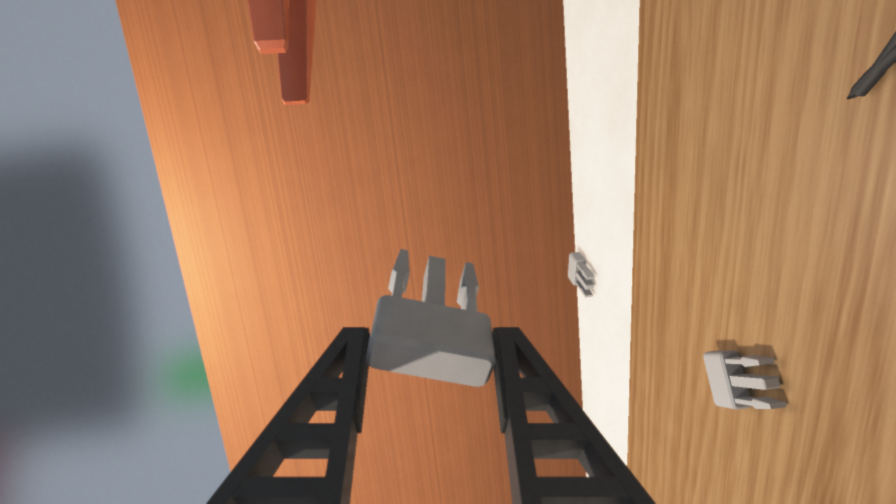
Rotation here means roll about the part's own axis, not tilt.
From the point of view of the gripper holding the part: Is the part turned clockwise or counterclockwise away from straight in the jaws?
clockwise
